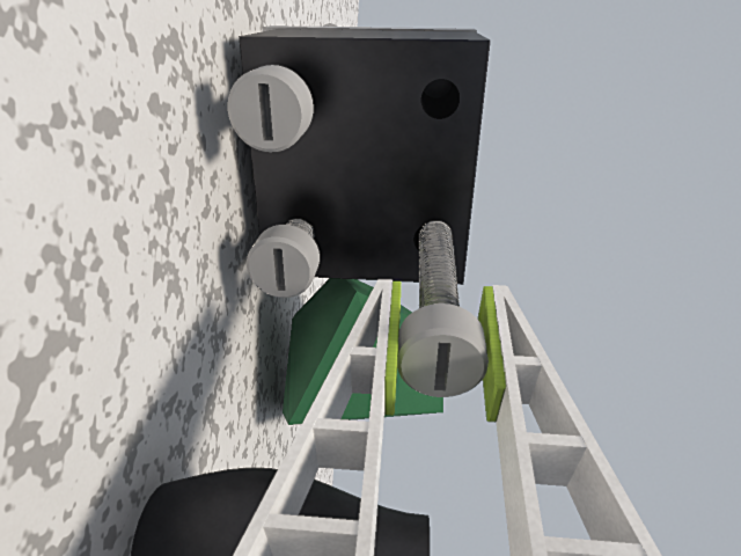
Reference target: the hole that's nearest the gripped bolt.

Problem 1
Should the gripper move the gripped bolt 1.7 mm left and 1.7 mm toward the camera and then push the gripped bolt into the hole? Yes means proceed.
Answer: No. That move goes the wrong way. Tilt the gripped bolt's back end 3° toward the camera, pivoting on its tip. Move the gripped bolt 1.7 mm left and 1.7 mm away from the camera. Then slide it straight in.
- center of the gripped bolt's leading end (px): (435, 234)
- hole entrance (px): (430, 239)
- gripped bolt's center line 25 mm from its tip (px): (437, 276)
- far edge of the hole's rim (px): (431, 254)
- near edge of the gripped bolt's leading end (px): (434, 220)
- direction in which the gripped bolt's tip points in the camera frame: [0.09, -0.52, 0.85]
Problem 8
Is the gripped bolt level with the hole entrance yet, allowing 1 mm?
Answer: yes
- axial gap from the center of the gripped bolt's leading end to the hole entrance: 0.4 mm
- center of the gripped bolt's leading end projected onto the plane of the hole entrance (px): (435, 234)
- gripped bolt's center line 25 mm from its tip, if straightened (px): (438, 272)
